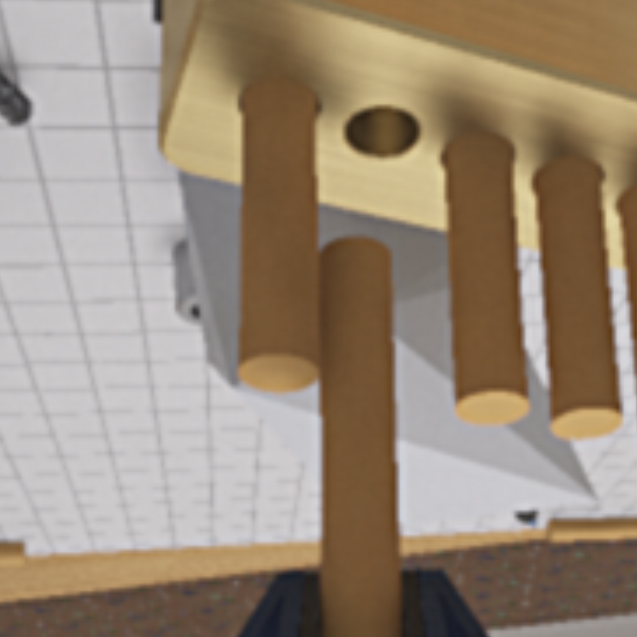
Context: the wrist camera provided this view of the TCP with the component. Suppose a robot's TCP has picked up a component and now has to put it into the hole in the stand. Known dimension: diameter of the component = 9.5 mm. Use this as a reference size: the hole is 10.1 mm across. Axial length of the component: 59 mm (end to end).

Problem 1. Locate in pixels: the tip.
(355, 258)

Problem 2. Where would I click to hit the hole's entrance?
(382, 133)

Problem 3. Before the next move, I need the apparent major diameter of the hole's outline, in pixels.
76 px

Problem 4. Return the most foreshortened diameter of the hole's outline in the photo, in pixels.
52 px

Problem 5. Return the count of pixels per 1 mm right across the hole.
7.6

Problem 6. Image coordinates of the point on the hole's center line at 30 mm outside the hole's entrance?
(387, 336)

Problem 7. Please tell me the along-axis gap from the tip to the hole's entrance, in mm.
18 mm

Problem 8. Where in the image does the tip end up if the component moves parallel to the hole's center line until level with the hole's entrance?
(353, 139)

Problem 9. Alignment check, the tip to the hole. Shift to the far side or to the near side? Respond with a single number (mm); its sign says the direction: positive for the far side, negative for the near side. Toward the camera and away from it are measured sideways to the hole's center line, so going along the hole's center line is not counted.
-1

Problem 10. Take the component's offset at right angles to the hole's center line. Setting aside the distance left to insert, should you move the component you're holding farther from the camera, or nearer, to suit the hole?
Nearer

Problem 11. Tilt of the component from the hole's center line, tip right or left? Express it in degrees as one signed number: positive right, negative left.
0
